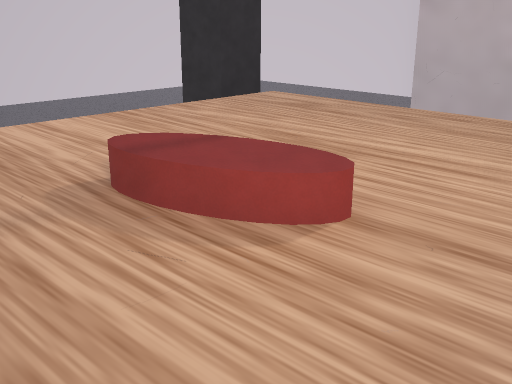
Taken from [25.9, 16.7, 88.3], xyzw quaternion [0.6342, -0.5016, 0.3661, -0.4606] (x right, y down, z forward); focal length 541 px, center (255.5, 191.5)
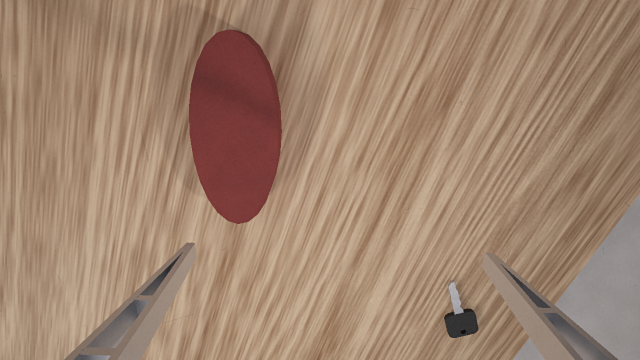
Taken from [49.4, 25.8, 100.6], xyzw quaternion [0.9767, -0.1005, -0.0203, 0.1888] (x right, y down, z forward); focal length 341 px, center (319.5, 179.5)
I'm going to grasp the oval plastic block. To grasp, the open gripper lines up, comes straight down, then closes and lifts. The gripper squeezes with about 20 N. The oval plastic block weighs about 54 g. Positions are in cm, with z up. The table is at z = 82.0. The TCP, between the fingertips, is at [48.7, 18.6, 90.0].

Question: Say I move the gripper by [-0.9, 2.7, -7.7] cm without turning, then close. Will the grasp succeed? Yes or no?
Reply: No

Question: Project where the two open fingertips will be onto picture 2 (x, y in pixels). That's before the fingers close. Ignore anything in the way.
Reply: [211, 132] and [403, 140]

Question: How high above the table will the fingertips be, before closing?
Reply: 0.4 cm

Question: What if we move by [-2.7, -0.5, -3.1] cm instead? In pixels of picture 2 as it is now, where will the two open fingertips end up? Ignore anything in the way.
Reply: [165, 231] and [394, 239]
